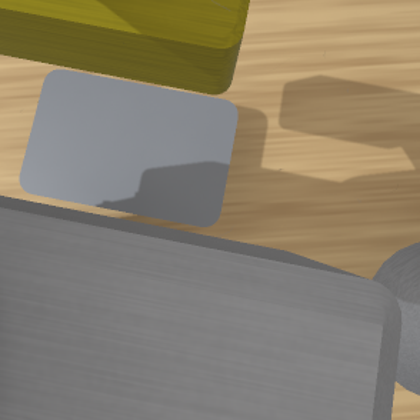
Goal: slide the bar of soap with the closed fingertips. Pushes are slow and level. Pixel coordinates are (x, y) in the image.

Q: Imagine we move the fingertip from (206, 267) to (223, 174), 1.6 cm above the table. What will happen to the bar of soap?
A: It slides, and turns counterclockwise by about 30° (seen from above).
